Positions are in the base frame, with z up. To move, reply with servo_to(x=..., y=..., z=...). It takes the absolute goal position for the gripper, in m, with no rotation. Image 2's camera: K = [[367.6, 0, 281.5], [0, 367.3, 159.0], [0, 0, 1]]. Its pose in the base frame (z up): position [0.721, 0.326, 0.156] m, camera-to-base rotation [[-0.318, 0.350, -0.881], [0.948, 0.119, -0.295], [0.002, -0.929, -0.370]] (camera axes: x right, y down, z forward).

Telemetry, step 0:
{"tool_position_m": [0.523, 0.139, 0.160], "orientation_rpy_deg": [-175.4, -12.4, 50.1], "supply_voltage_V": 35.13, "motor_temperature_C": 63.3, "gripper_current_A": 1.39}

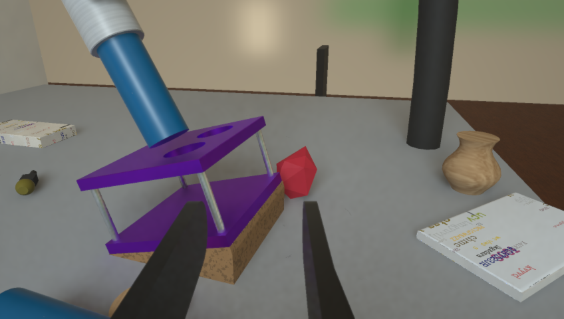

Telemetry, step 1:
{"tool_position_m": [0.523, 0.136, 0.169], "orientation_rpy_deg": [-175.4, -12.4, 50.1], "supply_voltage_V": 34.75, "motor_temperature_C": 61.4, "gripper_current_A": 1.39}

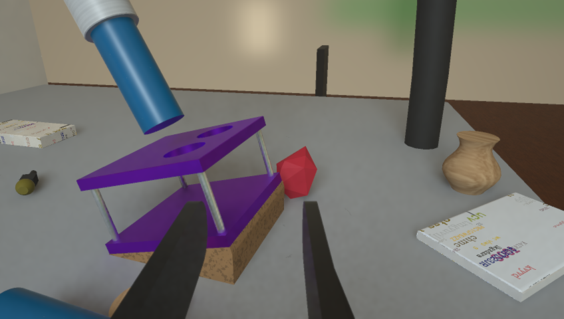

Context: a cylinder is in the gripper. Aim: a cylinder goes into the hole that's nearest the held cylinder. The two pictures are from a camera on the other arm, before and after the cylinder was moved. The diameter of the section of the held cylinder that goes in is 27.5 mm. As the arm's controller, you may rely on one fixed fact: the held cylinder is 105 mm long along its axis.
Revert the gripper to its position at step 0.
servo_to(x=0.523, y=0.139, z=0.160)
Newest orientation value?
[-175.4, -12.4, 50.1]
